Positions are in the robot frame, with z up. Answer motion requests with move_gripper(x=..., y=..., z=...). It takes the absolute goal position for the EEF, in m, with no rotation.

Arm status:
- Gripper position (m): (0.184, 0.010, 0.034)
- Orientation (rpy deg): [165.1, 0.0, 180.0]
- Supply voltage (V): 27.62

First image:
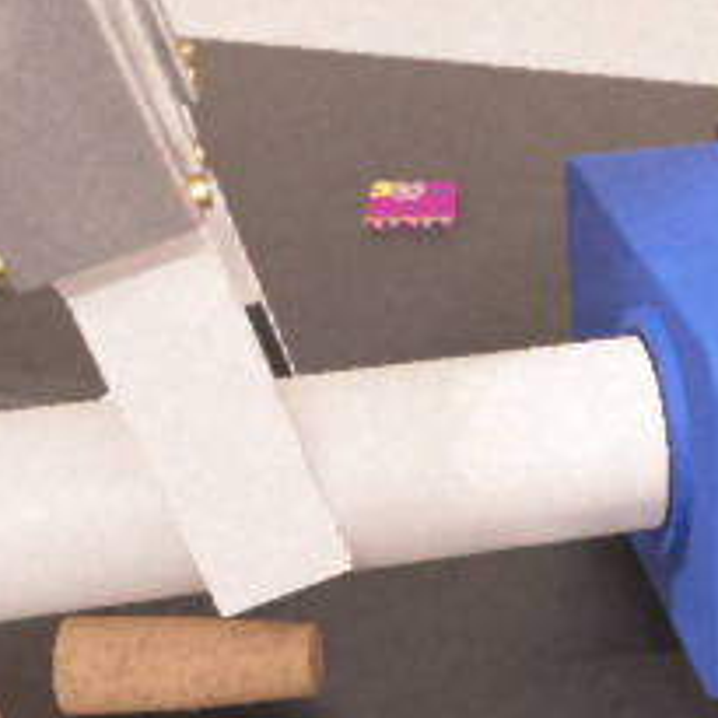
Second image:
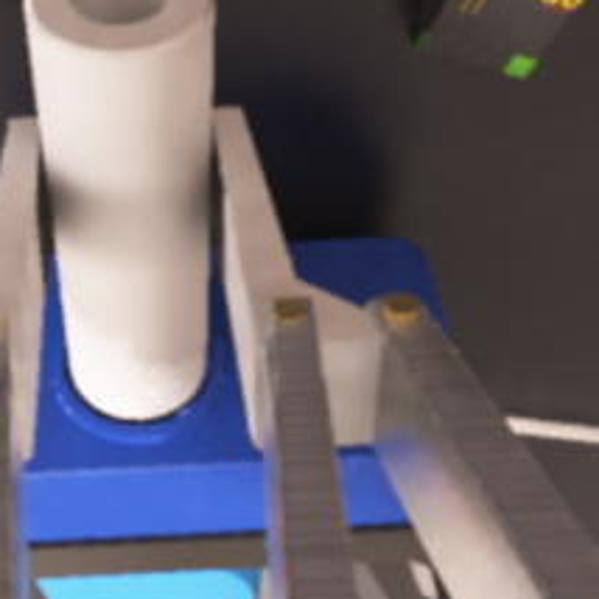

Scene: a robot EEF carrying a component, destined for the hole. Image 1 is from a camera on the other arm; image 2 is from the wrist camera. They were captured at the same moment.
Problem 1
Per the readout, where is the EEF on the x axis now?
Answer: 0.184

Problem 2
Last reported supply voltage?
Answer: 27.62 V
